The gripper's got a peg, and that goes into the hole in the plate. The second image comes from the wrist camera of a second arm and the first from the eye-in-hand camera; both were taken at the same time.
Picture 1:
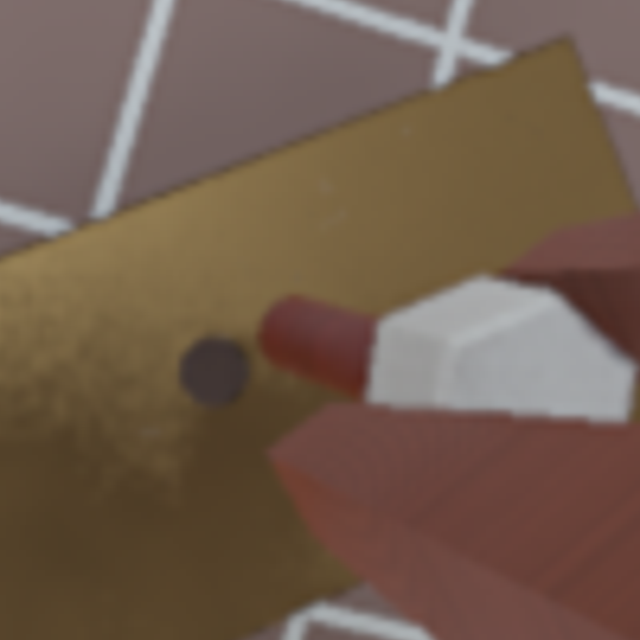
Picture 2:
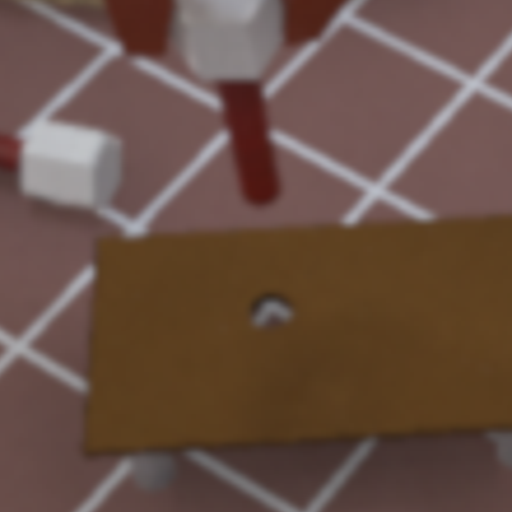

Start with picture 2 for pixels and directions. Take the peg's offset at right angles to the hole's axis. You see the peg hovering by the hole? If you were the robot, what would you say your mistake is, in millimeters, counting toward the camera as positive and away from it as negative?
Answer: -1.4 mm
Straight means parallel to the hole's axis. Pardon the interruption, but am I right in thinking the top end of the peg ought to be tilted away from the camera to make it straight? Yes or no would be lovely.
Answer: Yes
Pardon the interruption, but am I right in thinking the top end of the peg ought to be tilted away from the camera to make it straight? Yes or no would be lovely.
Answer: Yes
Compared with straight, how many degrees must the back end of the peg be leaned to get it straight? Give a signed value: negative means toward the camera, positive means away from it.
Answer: +8°
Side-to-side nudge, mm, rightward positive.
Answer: -1.8 mm
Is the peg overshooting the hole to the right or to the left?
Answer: right
